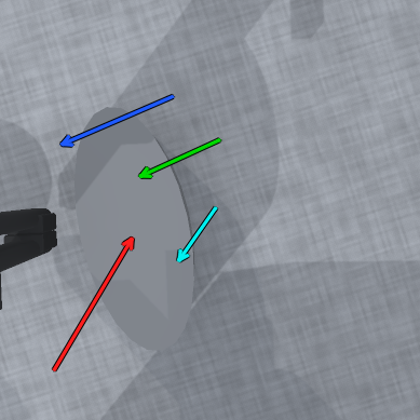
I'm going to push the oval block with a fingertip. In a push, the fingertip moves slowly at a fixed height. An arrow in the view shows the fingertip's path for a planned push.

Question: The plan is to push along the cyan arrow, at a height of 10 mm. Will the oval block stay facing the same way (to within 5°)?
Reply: No
